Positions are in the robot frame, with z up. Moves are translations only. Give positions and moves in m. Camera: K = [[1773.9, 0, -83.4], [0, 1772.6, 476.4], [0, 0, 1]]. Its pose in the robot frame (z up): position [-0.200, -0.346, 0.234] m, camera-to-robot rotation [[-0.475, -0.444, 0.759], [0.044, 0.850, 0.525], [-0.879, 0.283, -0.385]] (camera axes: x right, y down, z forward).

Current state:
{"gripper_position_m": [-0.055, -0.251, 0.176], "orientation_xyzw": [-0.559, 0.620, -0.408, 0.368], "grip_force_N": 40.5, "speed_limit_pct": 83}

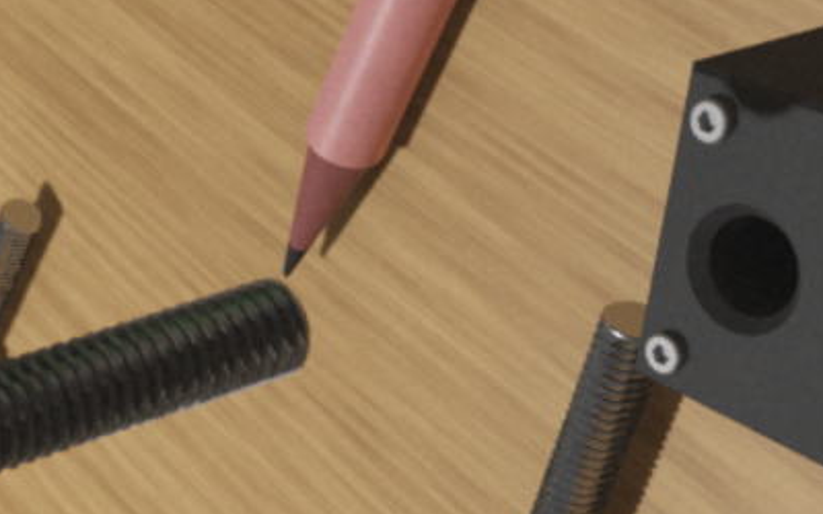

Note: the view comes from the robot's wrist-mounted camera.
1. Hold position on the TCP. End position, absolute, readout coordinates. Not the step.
[-0.055, -0.251, 0.176]
